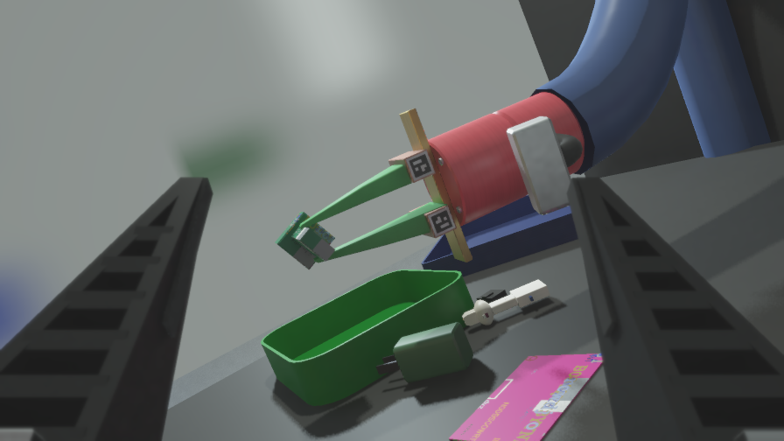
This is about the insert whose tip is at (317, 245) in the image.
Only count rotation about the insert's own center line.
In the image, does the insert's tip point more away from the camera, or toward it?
toward
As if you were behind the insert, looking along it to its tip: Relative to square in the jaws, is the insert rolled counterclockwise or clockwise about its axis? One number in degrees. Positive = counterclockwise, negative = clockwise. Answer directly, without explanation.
-27
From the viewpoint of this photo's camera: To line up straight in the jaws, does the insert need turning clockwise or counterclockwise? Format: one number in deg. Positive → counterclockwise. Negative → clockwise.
-27
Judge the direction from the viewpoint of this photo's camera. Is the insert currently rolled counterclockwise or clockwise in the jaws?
counterclockwise
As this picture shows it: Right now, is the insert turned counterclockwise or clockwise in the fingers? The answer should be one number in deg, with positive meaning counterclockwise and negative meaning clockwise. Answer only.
27
